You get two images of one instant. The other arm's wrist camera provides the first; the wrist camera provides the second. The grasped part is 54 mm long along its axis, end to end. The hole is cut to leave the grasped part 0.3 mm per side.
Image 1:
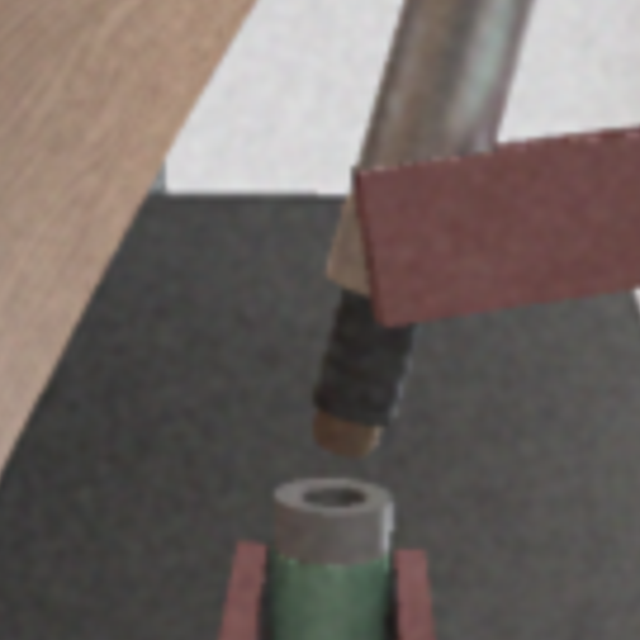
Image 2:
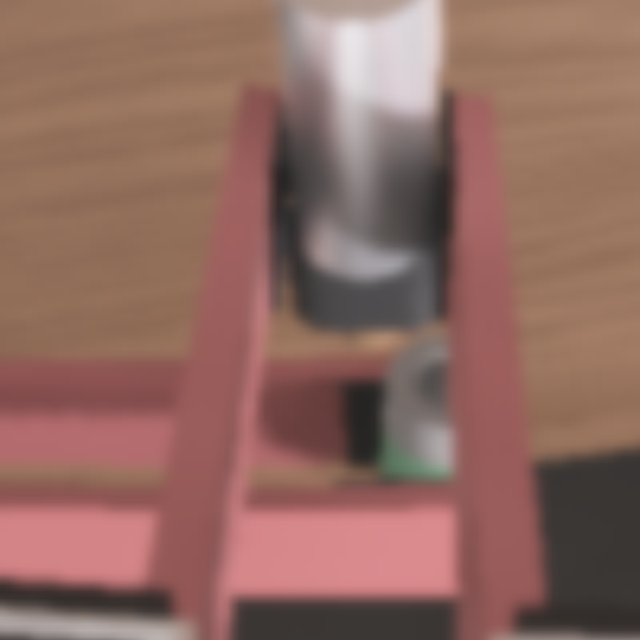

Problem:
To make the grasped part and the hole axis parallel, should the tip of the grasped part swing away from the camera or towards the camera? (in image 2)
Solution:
Towards
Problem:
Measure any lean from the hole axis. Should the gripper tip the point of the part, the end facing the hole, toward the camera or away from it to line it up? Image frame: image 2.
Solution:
Toward the camera
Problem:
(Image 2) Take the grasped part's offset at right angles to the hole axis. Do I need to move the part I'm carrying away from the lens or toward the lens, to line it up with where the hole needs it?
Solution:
I need to move it away from the lens.
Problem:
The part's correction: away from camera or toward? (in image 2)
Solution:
Away from the camera.
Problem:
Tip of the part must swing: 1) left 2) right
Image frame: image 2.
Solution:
1
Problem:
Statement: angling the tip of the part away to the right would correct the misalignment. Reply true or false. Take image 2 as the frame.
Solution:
false
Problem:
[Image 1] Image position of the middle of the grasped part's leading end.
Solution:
(340, 446)
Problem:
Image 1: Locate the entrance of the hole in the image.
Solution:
(333, 495)
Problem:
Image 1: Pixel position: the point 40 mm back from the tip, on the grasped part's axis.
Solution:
(440, 102)
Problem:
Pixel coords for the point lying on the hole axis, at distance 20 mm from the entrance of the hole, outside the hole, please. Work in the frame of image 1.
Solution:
(339, 334)
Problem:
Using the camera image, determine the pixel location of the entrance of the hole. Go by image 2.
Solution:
(452, 380)
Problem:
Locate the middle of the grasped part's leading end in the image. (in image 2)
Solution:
(369, 324)
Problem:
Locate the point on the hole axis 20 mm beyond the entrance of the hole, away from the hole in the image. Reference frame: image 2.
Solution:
(466, 245)
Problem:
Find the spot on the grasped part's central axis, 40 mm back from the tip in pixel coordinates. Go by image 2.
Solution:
(358, 76)
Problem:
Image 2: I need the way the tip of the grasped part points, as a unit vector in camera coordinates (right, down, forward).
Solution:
[0.02, 0.60, 0.80]
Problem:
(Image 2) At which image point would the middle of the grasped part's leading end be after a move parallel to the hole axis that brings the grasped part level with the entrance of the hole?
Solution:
(366, 381)
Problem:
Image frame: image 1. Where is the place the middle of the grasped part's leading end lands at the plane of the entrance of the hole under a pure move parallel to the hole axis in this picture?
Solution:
(337, 520)
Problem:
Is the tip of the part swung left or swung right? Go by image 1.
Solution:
It's swung left.
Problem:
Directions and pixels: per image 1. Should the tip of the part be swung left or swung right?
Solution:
It should be swung right.
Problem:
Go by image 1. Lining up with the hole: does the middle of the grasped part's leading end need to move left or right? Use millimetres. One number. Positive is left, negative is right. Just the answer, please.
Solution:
1
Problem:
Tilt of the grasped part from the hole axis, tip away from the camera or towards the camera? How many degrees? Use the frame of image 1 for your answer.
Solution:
Away, 3 deg
